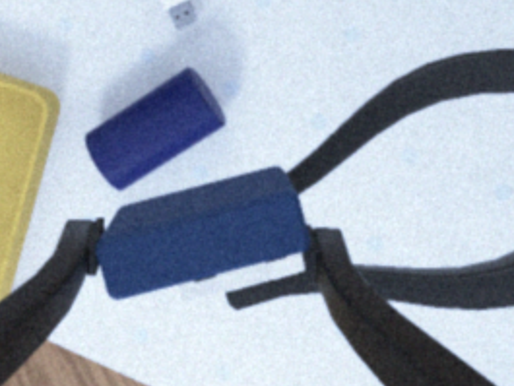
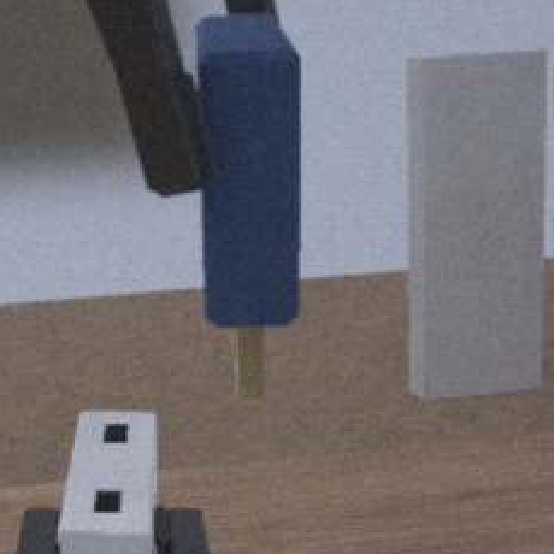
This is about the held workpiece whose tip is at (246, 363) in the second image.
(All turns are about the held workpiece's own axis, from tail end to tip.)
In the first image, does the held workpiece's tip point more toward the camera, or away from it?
Away
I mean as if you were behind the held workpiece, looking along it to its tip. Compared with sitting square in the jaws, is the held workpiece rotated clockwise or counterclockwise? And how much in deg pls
Counterclockwise, 17 degrees
